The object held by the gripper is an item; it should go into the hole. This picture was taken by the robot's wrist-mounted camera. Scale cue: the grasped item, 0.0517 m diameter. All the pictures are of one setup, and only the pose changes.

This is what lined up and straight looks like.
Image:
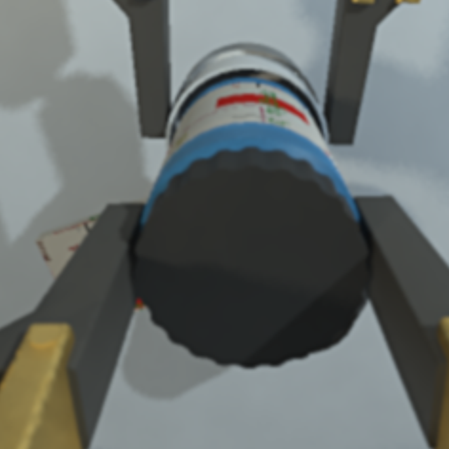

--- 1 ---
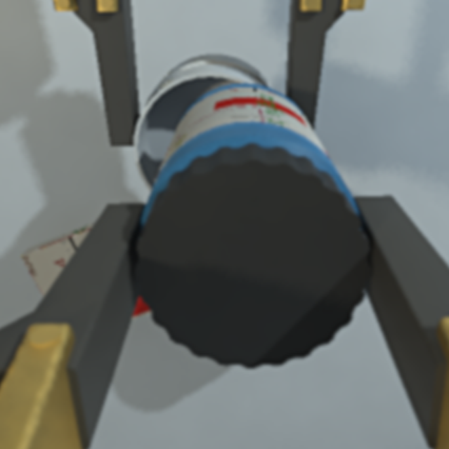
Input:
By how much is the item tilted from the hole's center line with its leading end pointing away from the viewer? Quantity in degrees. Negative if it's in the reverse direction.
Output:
0

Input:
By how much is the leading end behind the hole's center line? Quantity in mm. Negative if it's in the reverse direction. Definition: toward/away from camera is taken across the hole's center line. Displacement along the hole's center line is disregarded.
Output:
-2.4

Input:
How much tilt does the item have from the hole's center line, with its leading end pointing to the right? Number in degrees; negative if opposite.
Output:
0
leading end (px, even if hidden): (243, 151)
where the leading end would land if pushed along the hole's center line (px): (242, 145)

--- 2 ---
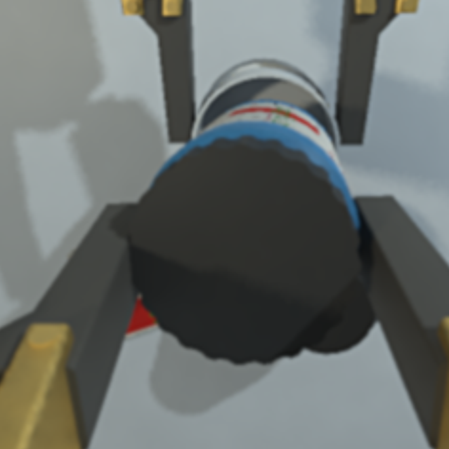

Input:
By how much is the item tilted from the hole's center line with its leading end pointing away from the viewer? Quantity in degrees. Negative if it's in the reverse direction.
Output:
4

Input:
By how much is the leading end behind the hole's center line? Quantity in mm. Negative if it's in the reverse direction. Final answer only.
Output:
3.4

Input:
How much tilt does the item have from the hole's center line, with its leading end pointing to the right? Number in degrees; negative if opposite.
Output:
4
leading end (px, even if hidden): (266, 168)
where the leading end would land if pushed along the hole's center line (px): (265, 155)

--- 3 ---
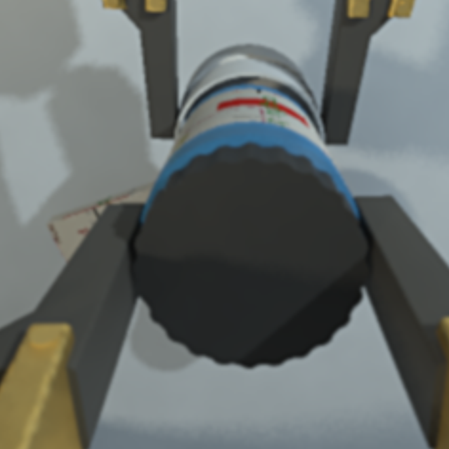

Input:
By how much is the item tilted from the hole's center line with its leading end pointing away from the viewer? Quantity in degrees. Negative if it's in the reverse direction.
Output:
6

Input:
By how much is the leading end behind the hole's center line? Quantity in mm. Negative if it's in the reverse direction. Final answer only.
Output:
-2.9

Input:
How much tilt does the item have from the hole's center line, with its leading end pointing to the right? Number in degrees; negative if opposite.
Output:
0
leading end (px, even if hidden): (247, 153)
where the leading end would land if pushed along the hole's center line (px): (246, 139)

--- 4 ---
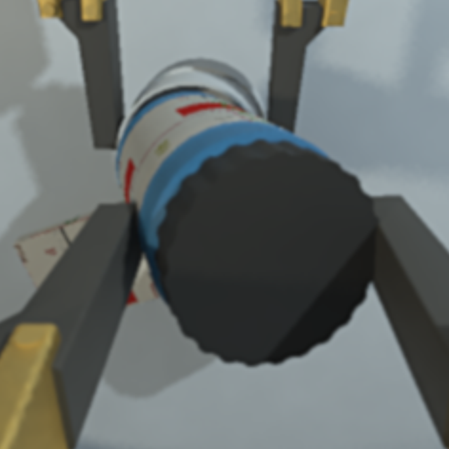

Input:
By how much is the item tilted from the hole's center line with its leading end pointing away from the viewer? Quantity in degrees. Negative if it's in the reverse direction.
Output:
10

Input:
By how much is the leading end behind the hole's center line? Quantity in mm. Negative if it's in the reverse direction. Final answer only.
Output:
-3.1

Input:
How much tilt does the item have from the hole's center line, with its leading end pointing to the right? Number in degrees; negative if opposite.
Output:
-17
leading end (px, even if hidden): (186, 161)
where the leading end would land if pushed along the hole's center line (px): (190, 148)

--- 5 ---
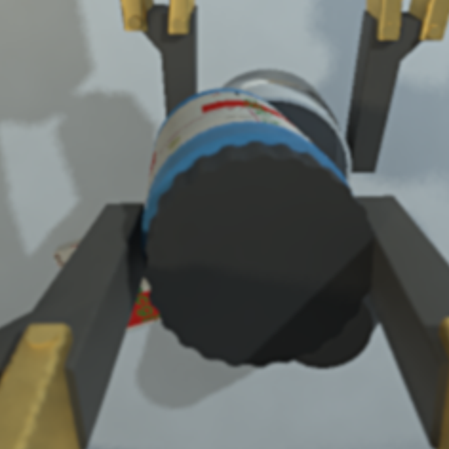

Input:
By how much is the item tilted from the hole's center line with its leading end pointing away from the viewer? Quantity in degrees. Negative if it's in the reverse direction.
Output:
3

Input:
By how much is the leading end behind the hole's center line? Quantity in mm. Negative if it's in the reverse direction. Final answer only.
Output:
-8.9

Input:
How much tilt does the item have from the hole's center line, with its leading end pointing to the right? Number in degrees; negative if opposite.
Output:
-7
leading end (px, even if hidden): (223, 156)
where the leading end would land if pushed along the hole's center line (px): (223, 153)
